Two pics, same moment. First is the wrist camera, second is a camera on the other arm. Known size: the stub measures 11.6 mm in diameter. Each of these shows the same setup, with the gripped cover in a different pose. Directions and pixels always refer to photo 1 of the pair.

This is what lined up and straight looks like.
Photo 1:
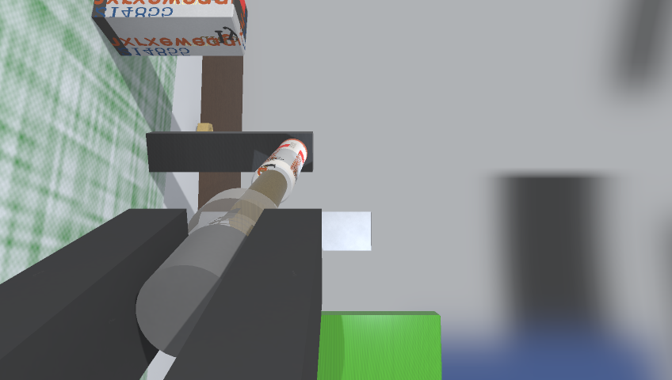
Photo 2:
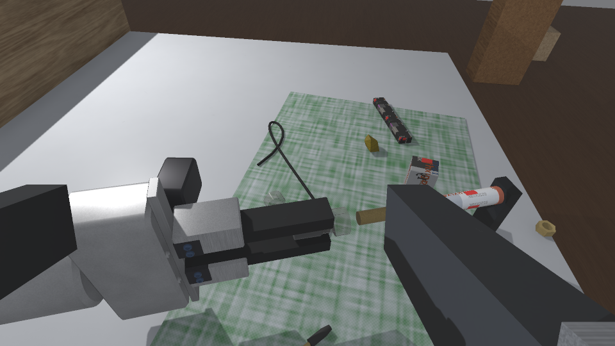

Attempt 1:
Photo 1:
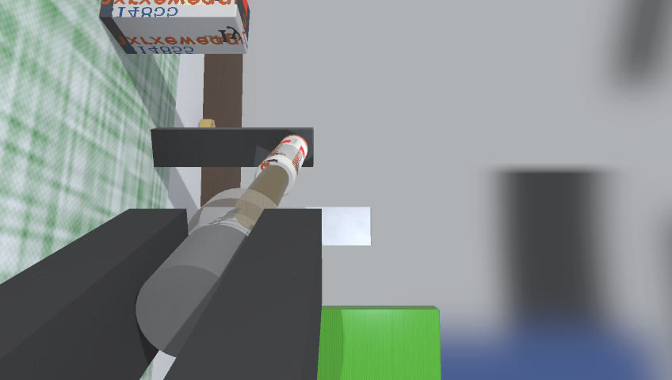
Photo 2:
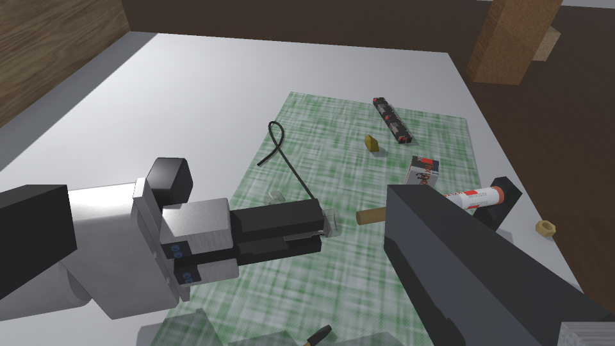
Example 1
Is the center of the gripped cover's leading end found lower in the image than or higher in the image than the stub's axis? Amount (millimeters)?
0 mm

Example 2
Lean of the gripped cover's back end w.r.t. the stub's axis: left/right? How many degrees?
0 degrees

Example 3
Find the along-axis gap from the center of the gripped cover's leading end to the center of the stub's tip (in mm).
18 mm
